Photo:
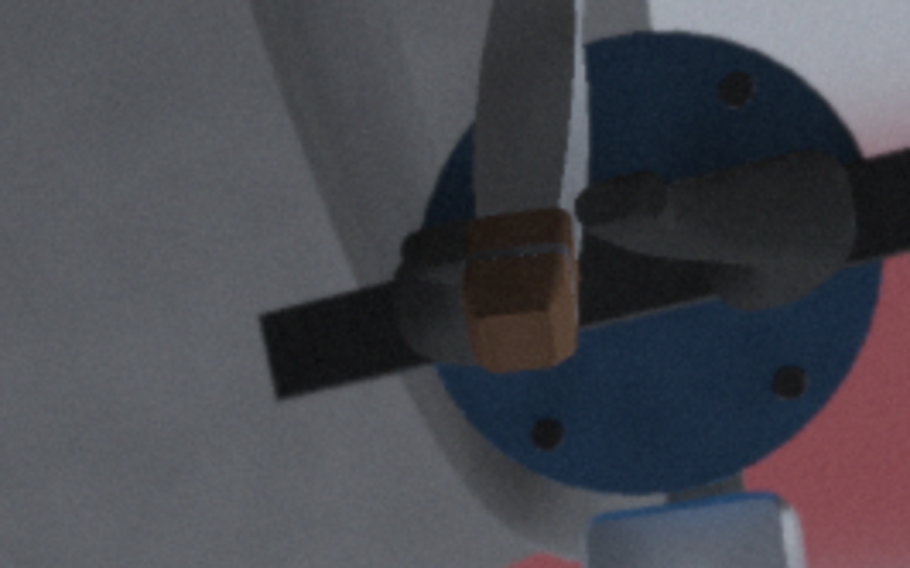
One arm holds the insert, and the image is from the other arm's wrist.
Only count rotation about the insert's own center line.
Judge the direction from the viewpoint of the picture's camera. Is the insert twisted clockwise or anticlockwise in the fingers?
Clockwise
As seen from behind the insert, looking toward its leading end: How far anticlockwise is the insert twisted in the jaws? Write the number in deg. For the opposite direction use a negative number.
6.7
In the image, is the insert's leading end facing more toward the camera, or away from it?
Toward
